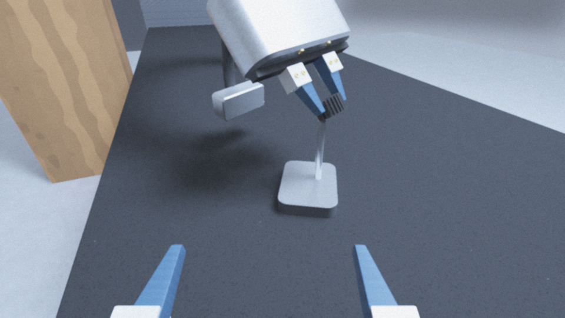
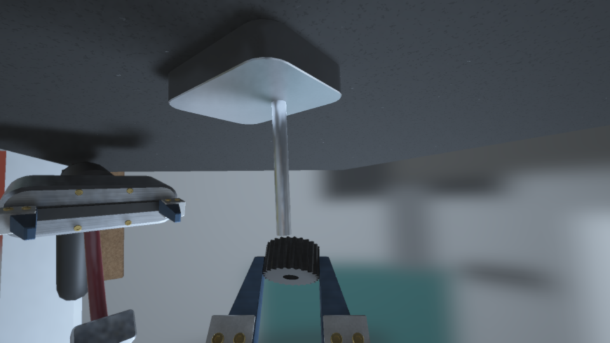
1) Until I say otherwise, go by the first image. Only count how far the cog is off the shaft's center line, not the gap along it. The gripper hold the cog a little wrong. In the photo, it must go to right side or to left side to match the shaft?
Left side
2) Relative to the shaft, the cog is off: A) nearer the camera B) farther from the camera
A
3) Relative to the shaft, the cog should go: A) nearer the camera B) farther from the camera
B
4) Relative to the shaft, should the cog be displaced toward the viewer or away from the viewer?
Away from the viewer
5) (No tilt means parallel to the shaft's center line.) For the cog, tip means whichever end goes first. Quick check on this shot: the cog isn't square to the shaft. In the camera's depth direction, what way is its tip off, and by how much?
Toward the camera, 16.5°
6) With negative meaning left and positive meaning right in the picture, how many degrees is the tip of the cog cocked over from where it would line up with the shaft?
31.2°
